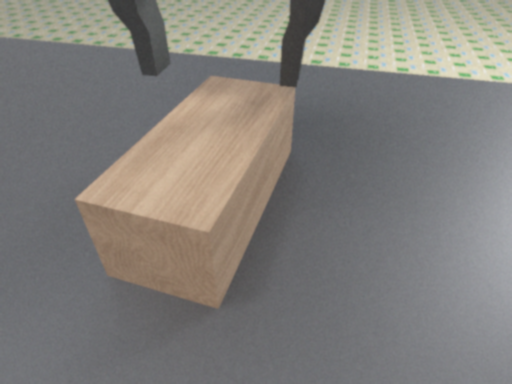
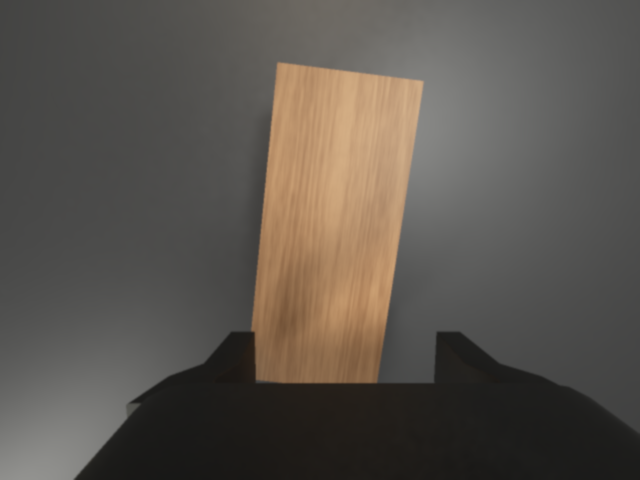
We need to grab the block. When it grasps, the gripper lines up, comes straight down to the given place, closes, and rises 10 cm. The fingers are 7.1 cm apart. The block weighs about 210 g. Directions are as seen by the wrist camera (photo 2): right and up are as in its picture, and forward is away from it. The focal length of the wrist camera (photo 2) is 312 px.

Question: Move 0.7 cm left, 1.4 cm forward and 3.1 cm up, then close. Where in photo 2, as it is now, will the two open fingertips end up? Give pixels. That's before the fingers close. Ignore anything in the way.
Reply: (246, 274) and (408, 274)

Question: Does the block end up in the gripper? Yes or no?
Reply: Yes

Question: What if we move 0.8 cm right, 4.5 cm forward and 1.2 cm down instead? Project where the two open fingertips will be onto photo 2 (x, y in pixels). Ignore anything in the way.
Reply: (288, 347) and (419, 347)

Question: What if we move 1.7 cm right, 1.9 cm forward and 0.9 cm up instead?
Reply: (302, 321) and (458, 321)

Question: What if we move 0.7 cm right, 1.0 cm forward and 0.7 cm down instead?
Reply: (276, 365) and (441, 365)

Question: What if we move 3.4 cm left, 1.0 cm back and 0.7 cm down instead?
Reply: (155, 387) and (351, 387)

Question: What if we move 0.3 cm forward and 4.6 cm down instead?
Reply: (257, 467) and (432, 467)

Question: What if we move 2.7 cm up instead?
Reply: (255, 289) and (435, 289)

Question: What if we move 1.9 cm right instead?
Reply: (302, 357) and (482, 357)
